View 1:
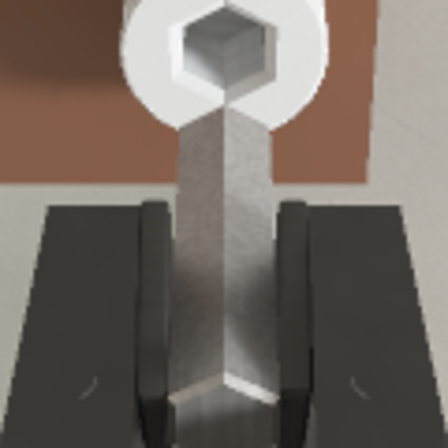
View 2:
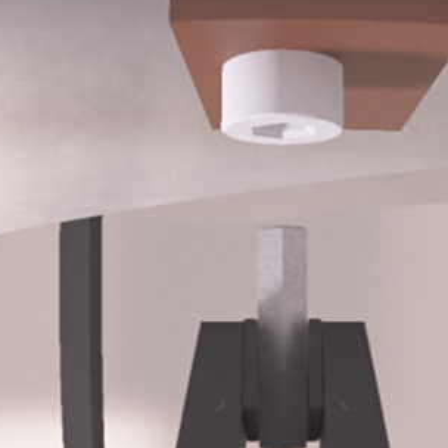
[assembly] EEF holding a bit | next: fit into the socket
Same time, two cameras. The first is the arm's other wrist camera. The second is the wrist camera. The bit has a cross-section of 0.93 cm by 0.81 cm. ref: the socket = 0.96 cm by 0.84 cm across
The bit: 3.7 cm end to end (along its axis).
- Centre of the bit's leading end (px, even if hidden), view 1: [224, 144]
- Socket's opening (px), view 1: [223, 53]
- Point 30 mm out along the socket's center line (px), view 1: [223, 230]
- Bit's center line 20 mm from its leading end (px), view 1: [224, 279]
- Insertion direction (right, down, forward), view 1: [0.00, -0.60, 0.80]
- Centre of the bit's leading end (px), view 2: [282, 227]
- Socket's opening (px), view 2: [282, 131]
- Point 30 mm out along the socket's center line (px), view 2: [282, 306]
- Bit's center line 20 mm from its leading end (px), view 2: [282, 346]
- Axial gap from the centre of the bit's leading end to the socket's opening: 17 mm
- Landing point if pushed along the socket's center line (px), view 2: [282, 131]
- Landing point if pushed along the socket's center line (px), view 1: [224, 53]

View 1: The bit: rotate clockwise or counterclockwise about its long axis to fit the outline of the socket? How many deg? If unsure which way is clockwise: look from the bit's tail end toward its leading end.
0.0°

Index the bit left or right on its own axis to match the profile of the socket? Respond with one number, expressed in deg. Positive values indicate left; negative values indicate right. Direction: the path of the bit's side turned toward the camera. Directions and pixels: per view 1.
0.0

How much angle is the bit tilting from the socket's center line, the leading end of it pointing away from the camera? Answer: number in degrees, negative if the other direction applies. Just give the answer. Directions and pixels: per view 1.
+0.1

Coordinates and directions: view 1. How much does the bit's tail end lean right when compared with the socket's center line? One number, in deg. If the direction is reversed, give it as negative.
-0.1
